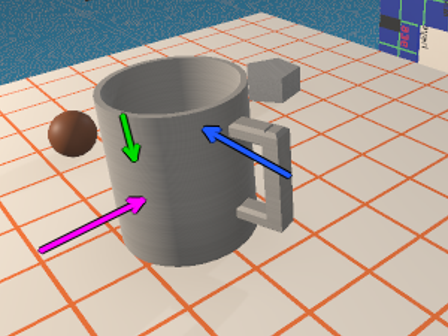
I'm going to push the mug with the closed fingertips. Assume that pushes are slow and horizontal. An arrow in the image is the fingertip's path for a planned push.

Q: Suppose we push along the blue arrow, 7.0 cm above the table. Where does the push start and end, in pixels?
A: From [288, 175] to [205, 129]

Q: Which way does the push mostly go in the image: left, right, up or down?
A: left

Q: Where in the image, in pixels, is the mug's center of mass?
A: [191, 169]

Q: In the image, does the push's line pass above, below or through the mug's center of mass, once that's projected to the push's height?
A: Through it

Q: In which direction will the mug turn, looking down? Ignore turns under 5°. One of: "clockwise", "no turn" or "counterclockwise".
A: no turn
